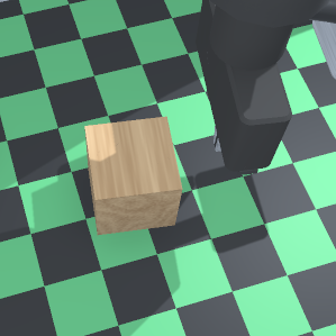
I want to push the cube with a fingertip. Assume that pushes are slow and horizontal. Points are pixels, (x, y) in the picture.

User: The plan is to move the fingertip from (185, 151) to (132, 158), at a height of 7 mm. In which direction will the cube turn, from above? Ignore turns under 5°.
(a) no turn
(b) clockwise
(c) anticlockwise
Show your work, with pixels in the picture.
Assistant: In the picture, it goes mostly left.
The center of mass is at (131, 177). Projected to the push's height, it's at (130, 191).
The push's line passes above the center of mass.
Pushing left, above the center of mass, turns it counterclockwise.
Answer: c
